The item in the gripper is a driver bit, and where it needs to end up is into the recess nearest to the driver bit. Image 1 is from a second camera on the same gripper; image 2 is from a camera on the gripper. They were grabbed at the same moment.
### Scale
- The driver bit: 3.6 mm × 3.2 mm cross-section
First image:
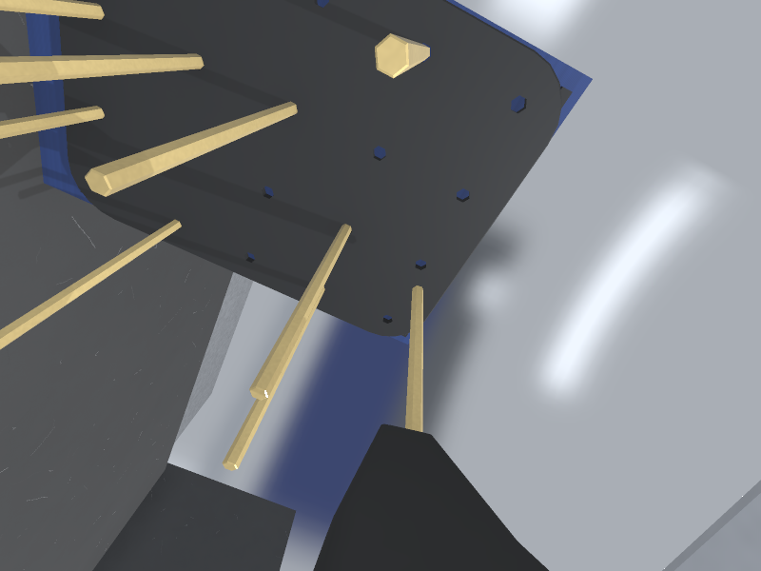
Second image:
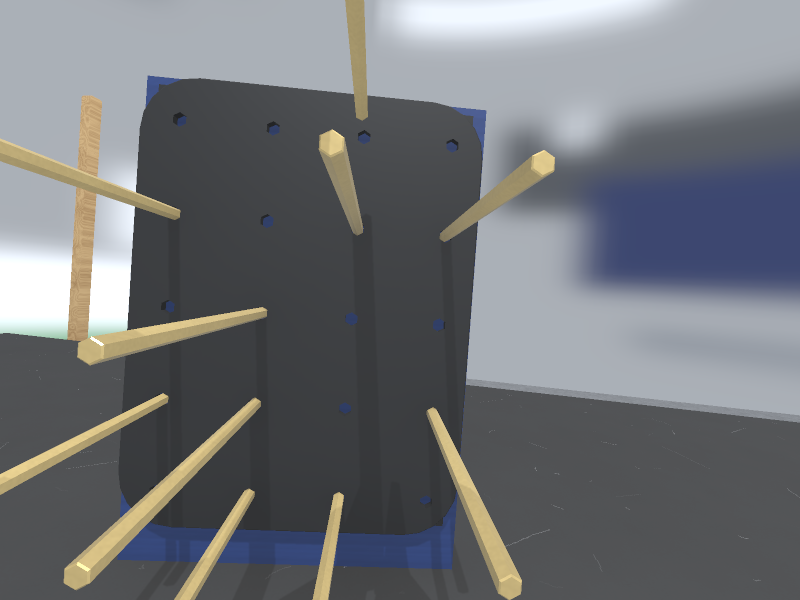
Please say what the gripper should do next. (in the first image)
Swing the driver bit's back end 2.3° left, pivoting on its tip. Turn it 9.2° clockwise, as seen from its back end. Then push it straight in.
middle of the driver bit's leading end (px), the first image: (417, 289)
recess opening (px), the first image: (420, 264)
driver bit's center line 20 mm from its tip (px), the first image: (416, 332)
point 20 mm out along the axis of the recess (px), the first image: (417, 297)
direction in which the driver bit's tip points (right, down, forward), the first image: [0.10, -0.55, 0.83]
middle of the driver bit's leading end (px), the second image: (361, 114)
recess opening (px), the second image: (364, 137)
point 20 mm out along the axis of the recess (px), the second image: (361, 106)
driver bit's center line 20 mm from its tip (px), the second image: (358, 68)
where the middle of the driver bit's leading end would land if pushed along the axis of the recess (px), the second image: (363, 137)
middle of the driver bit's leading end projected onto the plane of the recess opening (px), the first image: (420, 264)
